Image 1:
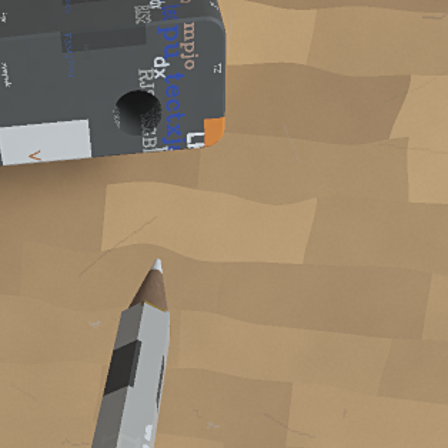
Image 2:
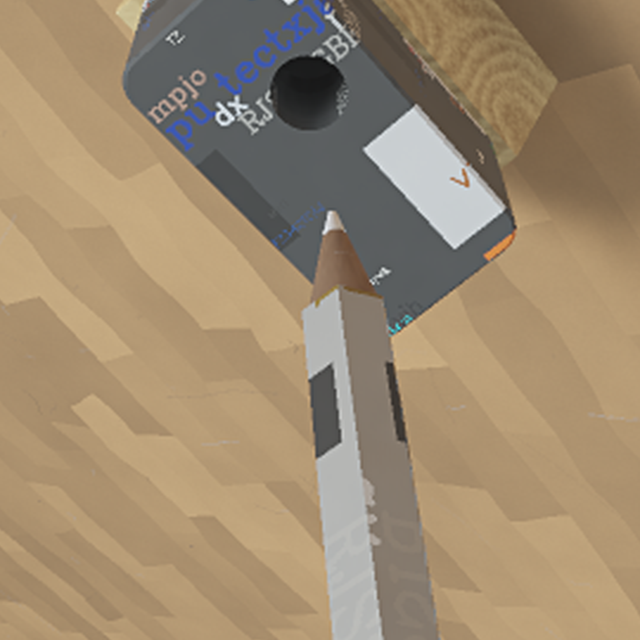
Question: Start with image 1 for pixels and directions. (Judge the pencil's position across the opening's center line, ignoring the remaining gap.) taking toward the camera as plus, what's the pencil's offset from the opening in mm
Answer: -5.0 mm
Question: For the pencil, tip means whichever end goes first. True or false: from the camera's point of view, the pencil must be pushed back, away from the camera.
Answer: False
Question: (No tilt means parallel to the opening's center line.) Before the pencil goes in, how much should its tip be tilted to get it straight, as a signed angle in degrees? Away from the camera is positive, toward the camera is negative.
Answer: -3.8°
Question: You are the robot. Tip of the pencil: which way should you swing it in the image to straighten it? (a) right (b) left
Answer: b
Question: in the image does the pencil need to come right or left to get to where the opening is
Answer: left
